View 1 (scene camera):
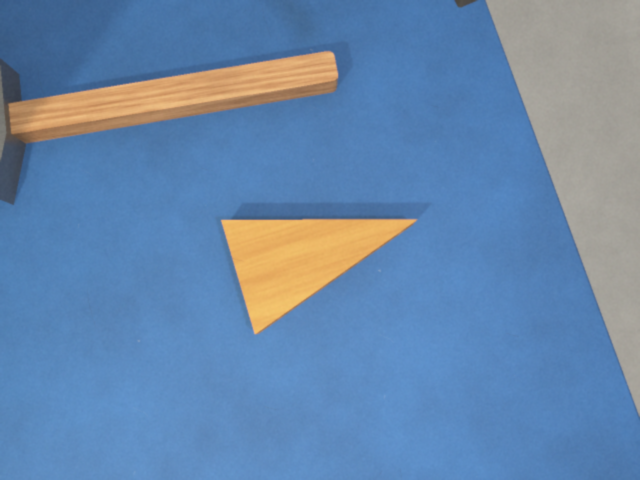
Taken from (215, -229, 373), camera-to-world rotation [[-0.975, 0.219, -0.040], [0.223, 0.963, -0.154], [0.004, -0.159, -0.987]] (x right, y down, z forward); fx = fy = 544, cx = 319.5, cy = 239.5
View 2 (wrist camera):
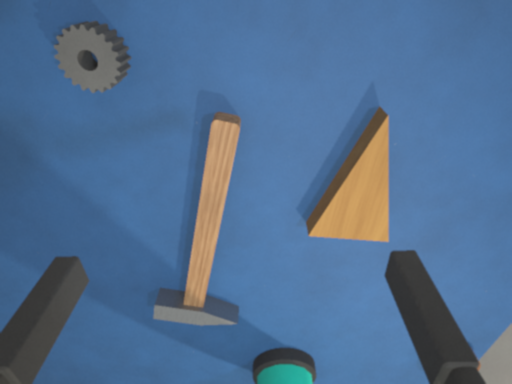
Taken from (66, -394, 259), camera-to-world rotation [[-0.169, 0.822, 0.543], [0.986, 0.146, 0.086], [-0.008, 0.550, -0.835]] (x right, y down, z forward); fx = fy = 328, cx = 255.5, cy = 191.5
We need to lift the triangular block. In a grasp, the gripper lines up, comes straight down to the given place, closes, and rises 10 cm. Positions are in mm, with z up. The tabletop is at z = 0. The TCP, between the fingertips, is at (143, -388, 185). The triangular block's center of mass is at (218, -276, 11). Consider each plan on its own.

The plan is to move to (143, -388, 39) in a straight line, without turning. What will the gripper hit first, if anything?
Nothing

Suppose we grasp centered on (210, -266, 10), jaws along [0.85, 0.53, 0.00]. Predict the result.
A finger hits the triangular block on the way in.

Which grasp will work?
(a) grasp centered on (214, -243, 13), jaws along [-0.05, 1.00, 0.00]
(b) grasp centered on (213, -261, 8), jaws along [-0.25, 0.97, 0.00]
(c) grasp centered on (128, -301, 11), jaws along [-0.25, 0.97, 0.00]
(b)

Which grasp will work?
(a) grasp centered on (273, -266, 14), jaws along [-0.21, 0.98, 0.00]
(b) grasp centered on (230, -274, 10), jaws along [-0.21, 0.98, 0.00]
(b)

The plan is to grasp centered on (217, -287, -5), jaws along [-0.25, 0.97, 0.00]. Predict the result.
A finger hits the table on the way in.
